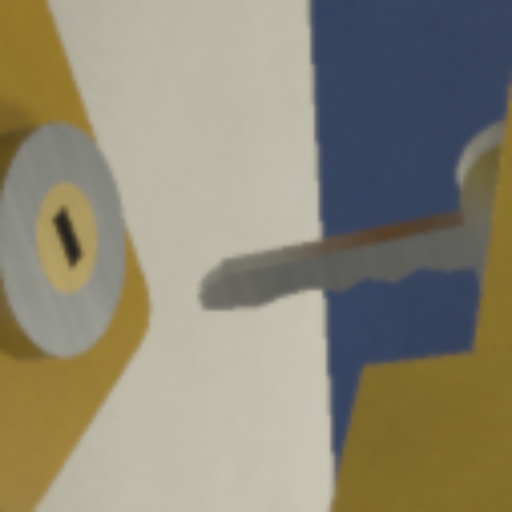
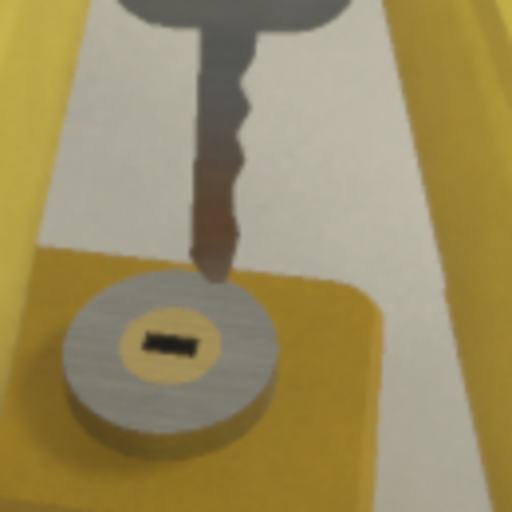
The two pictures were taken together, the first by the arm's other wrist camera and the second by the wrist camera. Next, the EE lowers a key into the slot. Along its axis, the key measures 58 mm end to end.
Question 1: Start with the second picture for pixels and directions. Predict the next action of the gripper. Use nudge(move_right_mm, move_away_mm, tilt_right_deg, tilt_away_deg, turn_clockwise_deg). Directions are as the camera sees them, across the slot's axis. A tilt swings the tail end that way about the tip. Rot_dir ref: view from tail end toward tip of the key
nudge(-5.6, 6.2, -3, -10, 10)
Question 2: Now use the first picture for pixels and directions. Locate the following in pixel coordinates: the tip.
[202, 295]
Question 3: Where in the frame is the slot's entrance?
[67, 237]
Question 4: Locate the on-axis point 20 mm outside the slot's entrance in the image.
[236, 214]
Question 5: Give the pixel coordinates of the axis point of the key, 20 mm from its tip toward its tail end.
[382, 257]
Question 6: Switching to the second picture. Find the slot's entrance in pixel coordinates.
[170, 344]
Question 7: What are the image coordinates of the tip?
[217, 276]
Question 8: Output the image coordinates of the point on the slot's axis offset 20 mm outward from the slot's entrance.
[167, 211]
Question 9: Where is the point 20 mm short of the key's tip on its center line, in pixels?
[225, 111]
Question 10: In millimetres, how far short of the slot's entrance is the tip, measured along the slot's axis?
16 mm
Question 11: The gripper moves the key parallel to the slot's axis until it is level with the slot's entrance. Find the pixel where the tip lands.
[217, 382]
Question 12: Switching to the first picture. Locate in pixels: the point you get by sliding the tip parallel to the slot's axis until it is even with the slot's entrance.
[67, 312]
